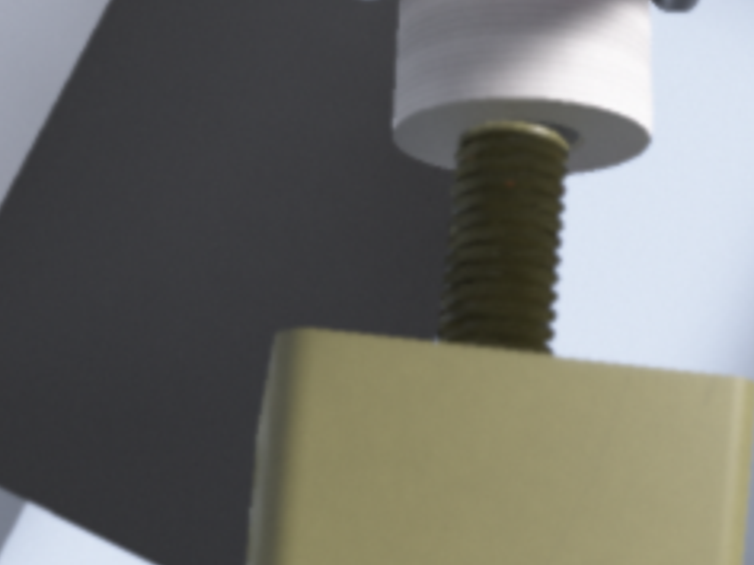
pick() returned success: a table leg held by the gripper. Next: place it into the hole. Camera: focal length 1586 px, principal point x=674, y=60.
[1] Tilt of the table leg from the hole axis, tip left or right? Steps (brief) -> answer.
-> Tip at x=513, y=143
20 mm back along its center line: x=488, y=430
If it were straight, that would be at x=505, y=436
The difference has a component of 17.3 px left
At about 15.62 px/mm, that's 17.3 / 15.62 = 1.1 mm
Its tail end leans asin(1.1 / 20) = 3° that way, so its tip points right
Answer: Right

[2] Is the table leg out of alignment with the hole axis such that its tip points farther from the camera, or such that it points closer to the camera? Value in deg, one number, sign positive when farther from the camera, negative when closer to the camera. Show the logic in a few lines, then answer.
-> Tip at x=513, y=143
20 mm back along its center line: x=488, y=430
If it were straight, that would be at x=505, y=436
The difference has a component of 4.2 px closer to the camera
At about 2.15 px/mm, that's 4.2 / 2.15 = 2.0 mm
Its tail end leans asin(2.0 / 20) = 6° that way, so its tip points farther from the camera
Answer: +6

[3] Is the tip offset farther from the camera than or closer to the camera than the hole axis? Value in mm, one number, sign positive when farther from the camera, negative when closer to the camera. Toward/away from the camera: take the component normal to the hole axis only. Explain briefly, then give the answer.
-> Tip at x=513, y=143, hole at x=522, y=140
Gap along the axis ≈ 2.7 mm
Pushed straight in, it lands at x=514, y=106
Its miss has a component of 33.1 px closer to the camera
Scale that way ≈ 4.42 px/mm
Offset = 33.1 / 4.42 = 7.5 mm
Answer: -7.5
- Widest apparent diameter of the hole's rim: 114 px
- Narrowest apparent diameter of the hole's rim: 35 px
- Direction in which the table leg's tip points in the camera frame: [0.03, -0.89, 0.45]
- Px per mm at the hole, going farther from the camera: 4.2
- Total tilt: 6°
